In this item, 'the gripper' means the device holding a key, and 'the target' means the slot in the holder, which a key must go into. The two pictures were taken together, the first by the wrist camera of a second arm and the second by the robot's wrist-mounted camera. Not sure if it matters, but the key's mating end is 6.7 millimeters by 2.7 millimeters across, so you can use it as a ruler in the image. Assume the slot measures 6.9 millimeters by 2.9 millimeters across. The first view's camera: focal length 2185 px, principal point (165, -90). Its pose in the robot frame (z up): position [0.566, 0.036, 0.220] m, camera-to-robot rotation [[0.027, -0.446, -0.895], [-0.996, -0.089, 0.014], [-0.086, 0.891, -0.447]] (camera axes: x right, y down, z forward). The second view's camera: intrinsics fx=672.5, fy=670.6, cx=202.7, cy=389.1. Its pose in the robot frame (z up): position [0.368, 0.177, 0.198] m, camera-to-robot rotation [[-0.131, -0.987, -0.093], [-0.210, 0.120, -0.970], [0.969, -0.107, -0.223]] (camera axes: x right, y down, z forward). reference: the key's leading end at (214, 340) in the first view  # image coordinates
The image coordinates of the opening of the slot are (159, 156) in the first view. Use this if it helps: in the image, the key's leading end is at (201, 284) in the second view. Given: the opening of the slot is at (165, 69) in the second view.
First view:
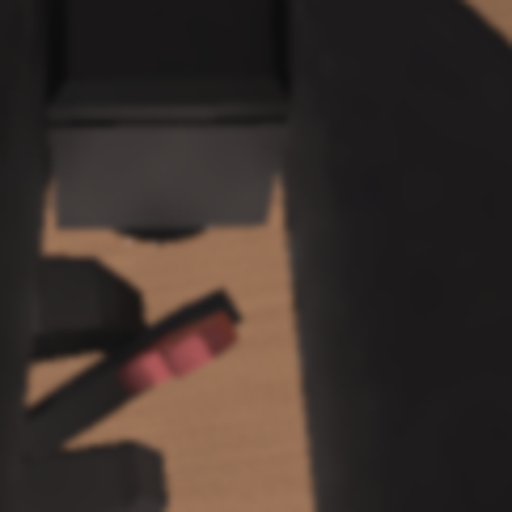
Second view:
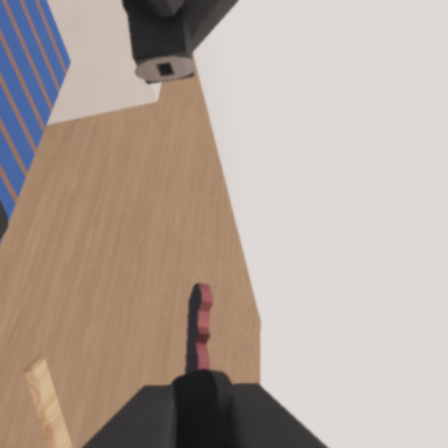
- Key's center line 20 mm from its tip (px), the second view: (197, 374)
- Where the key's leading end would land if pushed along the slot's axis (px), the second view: (177, 78)
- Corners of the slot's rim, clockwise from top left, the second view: (155, 64), (169, 61), (174, 74), (161, 76)
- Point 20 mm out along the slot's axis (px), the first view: (153, 241)
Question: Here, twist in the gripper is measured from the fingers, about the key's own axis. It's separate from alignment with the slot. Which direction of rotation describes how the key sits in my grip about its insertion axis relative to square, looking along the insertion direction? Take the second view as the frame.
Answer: Clockwise
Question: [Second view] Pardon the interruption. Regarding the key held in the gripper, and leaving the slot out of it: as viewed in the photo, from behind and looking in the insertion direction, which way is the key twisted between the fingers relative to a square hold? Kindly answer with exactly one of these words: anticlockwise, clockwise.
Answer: clockwise
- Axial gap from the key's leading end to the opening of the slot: 43.9 mm
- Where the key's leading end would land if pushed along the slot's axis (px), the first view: (243, 178)
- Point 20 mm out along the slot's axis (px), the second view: (177, 168)
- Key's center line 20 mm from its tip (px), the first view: (148, 365)
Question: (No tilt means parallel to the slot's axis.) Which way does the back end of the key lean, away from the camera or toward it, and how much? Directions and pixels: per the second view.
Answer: Toward the camera, 15 degrees.
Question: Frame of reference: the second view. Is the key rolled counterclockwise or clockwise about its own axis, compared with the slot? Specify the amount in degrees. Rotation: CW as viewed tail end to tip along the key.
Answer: 34° clockwise
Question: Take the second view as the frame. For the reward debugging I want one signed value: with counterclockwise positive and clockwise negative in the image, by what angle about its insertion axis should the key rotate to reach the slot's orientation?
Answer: 34°
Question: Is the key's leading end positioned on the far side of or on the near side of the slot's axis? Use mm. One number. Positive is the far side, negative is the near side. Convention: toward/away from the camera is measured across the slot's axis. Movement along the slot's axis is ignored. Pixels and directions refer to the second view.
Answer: 5.7
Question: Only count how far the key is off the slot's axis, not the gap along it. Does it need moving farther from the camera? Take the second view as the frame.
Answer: No.
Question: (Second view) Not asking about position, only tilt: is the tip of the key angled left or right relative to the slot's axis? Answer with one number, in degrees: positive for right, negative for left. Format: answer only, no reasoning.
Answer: 9
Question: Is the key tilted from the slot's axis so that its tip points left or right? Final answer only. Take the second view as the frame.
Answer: Right
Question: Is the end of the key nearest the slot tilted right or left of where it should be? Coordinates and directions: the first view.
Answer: right
